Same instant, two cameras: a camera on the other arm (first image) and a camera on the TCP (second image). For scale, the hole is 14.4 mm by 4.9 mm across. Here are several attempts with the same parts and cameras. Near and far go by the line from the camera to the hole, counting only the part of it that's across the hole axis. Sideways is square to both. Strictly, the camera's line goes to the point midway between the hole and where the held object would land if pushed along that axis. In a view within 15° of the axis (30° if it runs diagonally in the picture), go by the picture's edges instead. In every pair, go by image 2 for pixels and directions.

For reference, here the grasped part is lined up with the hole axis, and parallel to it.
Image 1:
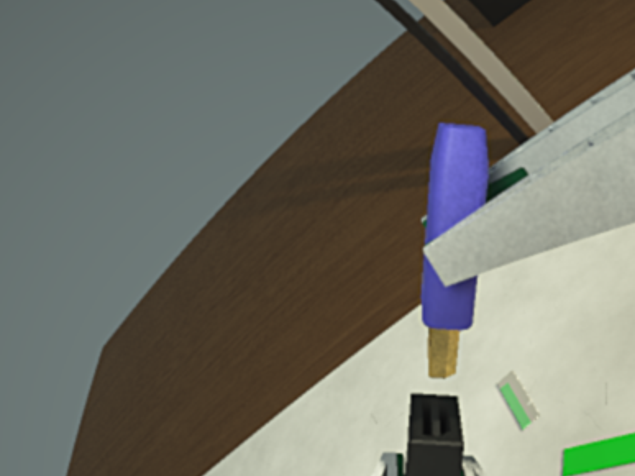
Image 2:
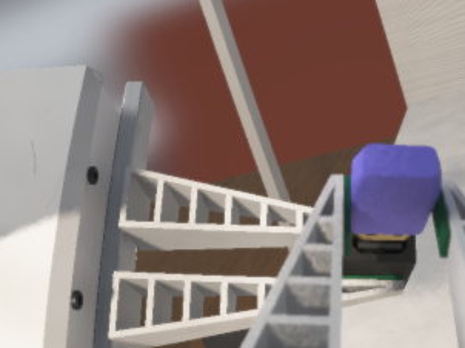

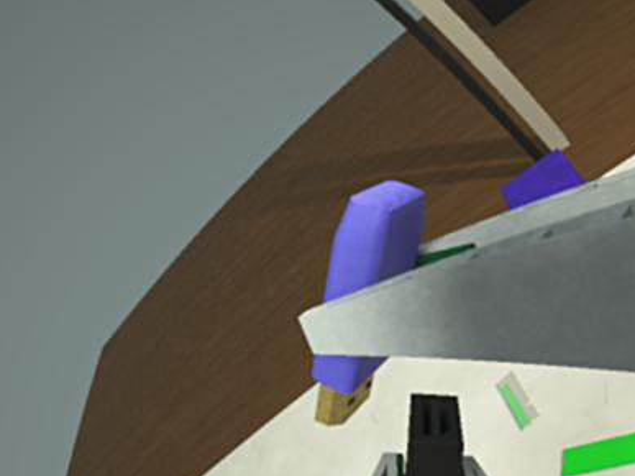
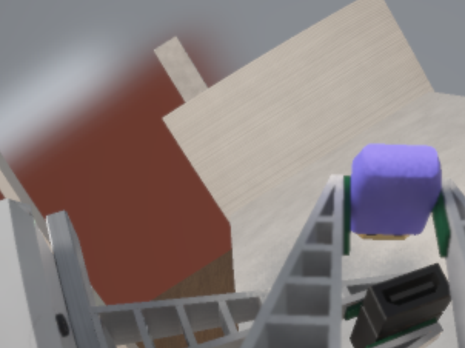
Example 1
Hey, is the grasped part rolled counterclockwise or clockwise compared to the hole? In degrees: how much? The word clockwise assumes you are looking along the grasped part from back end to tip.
24° clockwise
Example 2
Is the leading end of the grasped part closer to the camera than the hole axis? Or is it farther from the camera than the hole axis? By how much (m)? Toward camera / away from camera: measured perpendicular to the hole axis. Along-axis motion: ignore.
0.0111 m farther
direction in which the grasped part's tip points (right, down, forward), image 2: [-0.04, 0.37, 0.93]
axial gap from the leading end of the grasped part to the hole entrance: 0.0011 m

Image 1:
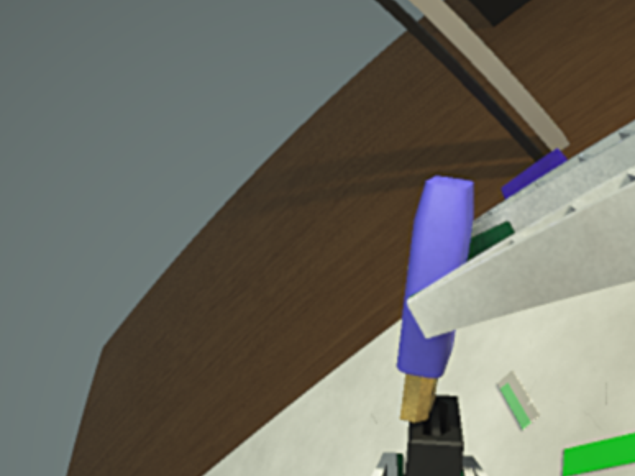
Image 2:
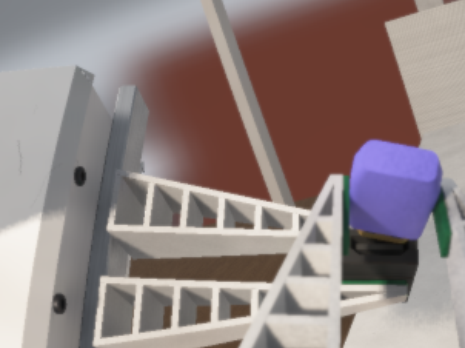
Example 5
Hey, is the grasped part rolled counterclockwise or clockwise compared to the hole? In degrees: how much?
10° clockwise
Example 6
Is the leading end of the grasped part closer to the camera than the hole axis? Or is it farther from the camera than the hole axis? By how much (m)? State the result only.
0.0032 m farther
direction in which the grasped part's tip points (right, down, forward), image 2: [-0.04, 0.37, 0.93]
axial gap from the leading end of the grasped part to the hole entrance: 0.0014 m

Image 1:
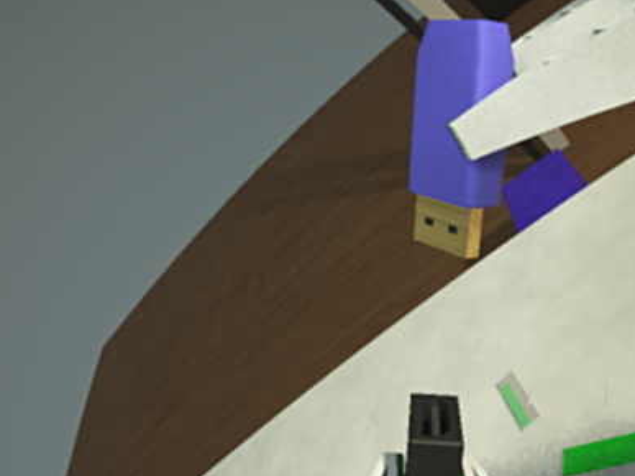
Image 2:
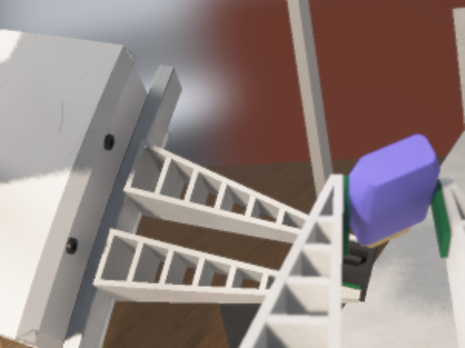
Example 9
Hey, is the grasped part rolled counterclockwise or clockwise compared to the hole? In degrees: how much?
38° counterclockwise
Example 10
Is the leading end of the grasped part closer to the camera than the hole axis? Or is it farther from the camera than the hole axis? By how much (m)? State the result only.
0.0012 m closer
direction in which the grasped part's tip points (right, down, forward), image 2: [-0.01, 0.38, 0.93]
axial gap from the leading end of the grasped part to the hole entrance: 0.0282 m

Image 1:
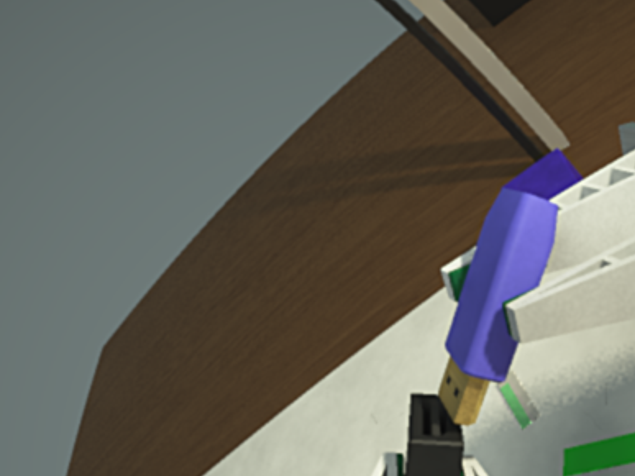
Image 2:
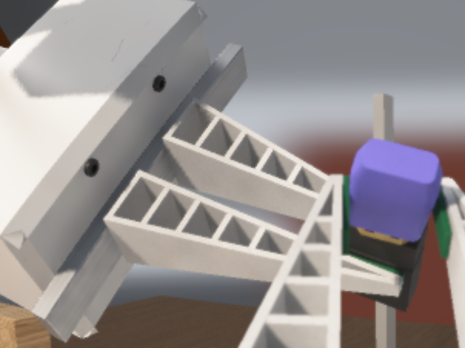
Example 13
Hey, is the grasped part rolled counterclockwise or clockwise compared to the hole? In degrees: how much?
9° counterclockwise
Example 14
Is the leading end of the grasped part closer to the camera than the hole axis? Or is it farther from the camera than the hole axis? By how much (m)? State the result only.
0.0036 m closer
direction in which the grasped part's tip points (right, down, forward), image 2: [-0.04, 0.37, 0.93]
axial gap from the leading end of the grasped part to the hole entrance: 0.0011 m
